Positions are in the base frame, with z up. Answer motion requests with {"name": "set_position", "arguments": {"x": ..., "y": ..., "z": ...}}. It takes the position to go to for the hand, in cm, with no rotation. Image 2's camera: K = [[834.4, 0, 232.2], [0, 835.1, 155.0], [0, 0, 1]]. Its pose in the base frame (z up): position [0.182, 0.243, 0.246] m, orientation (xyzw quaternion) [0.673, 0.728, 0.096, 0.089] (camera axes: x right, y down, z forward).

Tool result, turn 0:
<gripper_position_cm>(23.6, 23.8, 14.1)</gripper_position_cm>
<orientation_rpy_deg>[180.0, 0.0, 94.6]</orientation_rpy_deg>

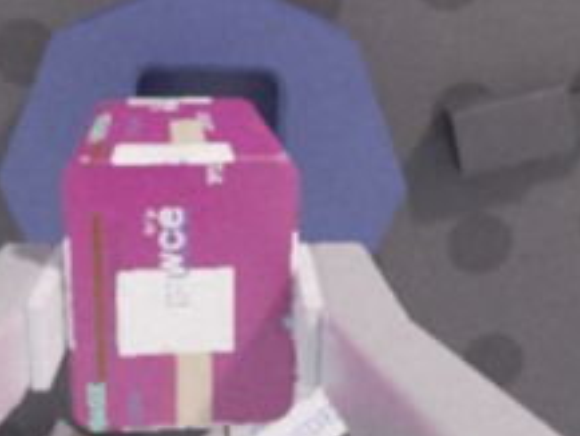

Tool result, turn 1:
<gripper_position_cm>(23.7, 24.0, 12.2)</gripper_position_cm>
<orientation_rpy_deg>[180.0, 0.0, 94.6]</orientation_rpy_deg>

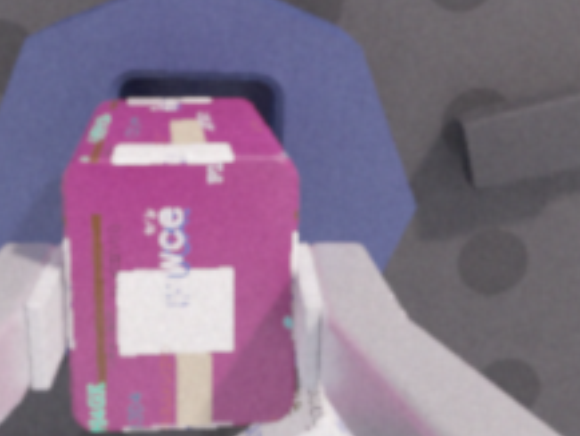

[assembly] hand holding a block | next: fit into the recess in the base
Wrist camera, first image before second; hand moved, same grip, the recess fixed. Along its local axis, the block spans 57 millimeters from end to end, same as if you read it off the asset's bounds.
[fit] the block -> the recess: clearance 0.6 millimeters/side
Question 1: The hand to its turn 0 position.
{"name": "set_position", "arguments": {"x": 23.6, "y": 23.8, "z": 14.1}}
